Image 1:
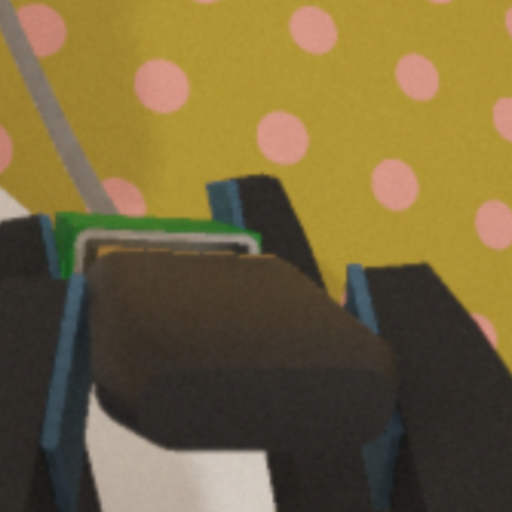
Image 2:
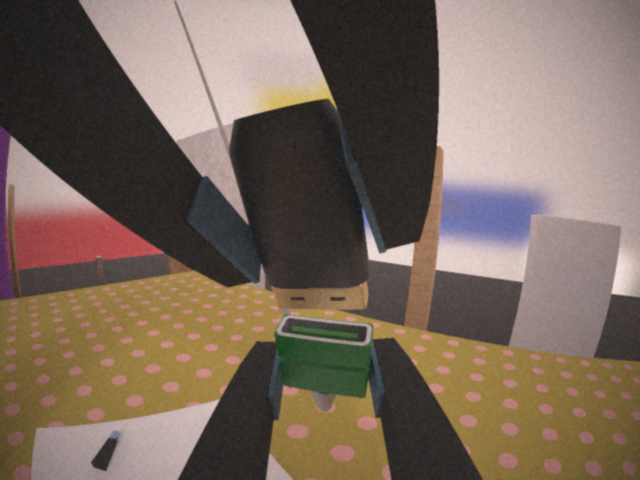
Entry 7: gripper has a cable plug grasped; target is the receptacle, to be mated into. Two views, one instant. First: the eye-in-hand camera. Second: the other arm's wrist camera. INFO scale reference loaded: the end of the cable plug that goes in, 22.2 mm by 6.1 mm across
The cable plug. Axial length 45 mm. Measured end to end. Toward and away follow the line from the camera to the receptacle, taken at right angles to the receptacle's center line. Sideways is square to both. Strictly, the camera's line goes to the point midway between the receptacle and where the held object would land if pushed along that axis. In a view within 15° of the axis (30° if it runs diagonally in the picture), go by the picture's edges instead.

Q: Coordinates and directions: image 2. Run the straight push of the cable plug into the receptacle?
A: Not yet. Tilt the cable plug's rear end 8° right and 3° farther from the camera, pivoting on its tip. Then push it straight in.
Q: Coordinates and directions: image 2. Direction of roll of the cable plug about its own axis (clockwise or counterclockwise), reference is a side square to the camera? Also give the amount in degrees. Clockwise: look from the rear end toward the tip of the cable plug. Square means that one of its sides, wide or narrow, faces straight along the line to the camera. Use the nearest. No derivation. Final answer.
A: Clockwise, 21°
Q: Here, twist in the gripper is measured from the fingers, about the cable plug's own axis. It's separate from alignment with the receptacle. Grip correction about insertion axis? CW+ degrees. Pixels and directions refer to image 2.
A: -7°
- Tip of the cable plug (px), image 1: (186, 275)
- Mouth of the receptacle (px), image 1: (168, 264)
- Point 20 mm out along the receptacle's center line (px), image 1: (211, 289)
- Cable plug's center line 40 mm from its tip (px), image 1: (254, 387)
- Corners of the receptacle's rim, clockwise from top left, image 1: (84, 236), (250, 243), (247, 289), (81, 285)
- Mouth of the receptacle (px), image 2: (324, 329)
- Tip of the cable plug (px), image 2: (322, 301)
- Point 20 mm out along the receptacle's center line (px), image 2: (320, 263)
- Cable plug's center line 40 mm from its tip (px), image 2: (284, 134)
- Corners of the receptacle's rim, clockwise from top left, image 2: (287, 317), (367, 326), (365, 342), (279, 332)
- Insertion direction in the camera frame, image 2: [0.05, 0.92, 0.40]
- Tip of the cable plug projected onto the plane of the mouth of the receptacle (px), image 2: (324, 330)
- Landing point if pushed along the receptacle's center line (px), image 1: (168, 264)
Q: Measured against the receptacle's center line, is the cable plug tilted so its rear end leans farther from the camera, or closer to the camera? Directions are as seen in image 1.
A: Closer
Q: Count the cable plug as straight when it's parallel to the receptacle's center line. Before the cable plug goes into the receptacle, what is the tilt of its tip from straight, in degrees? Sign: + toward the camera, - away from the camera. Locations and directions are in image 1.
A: -4°
